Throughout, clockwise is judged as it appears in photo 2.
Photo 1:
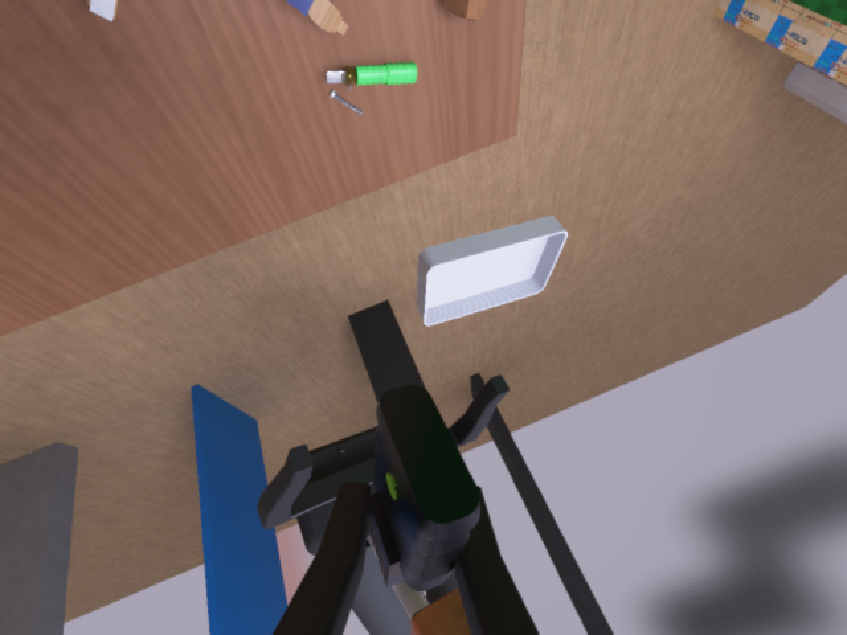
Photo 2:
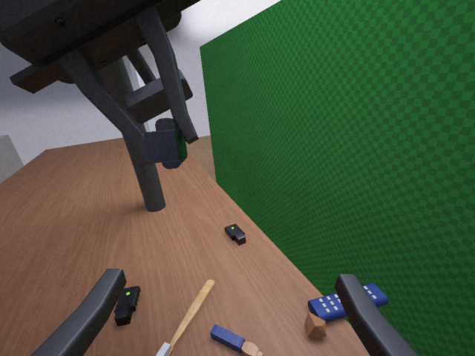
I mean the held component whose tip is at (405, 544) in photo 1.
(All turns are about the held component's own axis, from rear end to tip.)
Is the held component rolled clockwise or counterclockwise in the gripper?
Clockwise
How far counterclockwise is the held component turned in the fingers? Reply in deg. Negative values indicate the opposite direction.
-23
